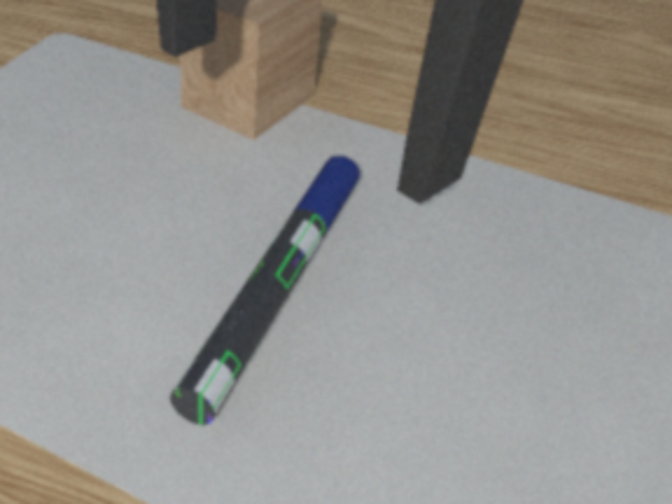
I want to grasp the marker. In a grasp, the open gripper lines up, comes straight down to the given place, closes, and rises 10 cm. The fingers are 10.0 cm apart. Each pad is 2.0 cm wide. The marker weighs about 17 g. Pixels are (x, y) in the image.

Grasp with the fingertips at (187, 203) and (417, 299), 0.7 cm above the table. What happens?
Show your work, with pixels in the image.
Way in: clear.
The fingers overlap it by 0.9 cm from their tips.
Width at the pads: 1.7 cm
Once gripped, the pads press on it head-on.
Weight: about 17 g
Center of mass: (278, 271), 1.6 cm horizontally from the middle of where it's gripped
The pads can hold that.
Answer: It's held firmly, and lifts cleanly.
